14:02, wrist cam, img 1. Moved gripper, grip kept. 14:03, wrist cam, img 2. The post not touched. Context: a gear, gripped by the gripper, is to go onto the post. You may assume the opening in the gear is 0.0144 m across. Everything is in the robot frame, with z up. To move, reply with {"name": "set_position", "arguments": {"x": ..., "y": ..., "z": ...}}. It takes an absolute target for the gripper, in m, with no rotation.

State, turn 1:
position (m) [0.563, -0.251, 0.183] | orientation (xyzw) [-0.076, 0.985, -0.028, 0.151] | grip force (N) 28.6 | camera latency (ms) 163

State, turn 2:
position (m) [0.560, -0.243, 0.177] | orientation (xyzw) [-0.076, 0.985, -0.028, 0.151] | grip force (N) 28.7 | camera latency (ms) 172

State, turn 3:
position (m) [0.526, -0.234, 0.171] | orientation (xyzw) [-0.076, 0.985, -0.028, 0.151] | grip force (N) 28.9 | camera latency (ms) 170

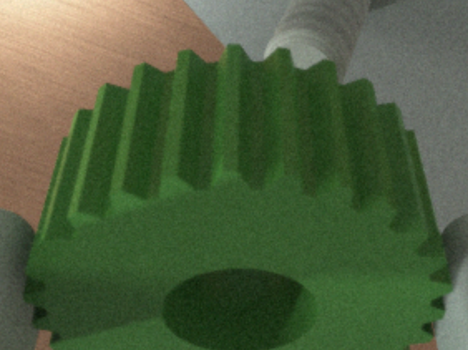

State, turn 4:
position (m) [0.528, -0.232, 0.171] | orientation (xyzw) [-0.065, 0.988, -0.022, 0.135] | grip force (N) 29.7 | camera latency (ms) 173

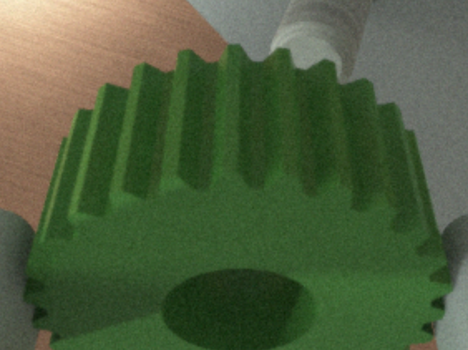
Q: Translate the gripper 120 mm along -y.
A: {"name": "set_position", "arguments": {"x": 0.528, "y": -0.352, "z": 0.171}}
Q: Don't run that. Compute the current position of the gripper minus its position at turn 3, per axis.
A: [0.002, 0.002, 0.000]
